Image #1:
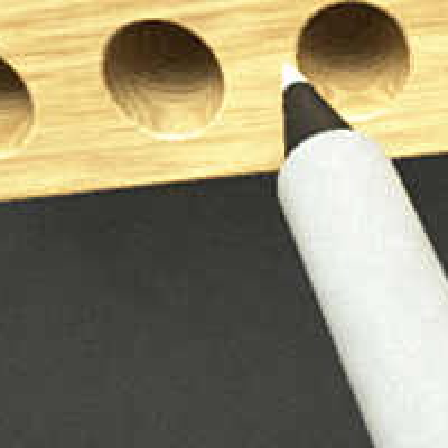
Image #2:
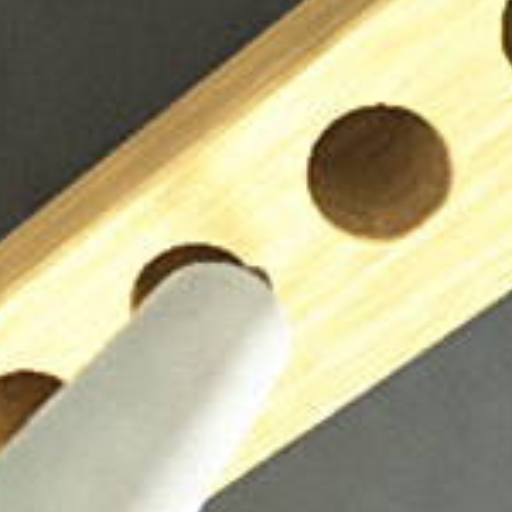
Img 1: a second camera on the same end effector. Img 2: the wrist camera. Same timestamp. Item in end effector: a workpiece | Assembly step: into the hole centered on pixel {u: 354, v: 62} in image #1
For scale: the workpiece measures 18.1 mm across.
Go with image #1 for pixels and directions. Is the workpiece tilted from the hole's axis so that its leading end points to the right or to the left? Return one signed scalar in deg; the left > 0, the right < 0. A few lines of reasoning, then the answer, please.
Leading end at (287, 68)
50 mm back along its center line: (378, 281)
If it were straight, that would be at (298, 247)
The difference has a component of 75.5 px to the right
At about 7.24 px/mm, that's 75.5 / 7.24 = 10.4 mm
Its back end leans asin(10.4 / 50) = 12° that way, so its leading end points to the left
Final answer: +12

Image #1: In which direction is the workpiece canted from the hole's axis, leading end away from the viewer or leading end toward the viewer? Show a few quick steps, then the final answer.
If it were straight, the workpiece would be seen about 26° from end-on
It's seen about 36° from end-on
Its back end leans 36 - 26 = 10° away from the viewer, so its leading end points toward the viewer
Final answer: toward

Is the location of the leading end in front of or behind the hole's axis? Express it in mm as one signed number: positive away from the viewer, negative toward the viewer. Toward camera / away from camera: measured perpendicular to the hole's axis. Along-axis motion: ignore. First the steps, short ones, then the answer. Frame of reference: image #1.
Image #1: leading end at (287, 68), hole at (354, 62)
Image #2: leading end at (263, 270), hole at (195, 307)
Let g be the gap along the axis, d the offset away from image #1's camera, and s the offset to the right in image #1
s ≈ -11.2 mm
In image #1 it looks -0.3 mm out along the axis: 0.43 g + 0.9 d + 0.06 s = -0.3
In image #2 it looks -4.7 mm out along the axis: 0.31 g - 0.81 d + 0.5 s = -4.7
Solving: g = 1.8 mm, d = -0.4 mm
Final answer: -0.4
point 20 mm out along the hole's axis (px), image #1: (363, 123)
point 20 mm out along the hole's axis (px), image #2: (197, 353)
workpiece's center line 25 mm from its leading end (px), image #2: (222, 323)
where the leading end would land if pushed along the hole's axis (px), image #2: (262, 266)
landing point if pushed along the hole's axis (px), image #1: (286, 63)
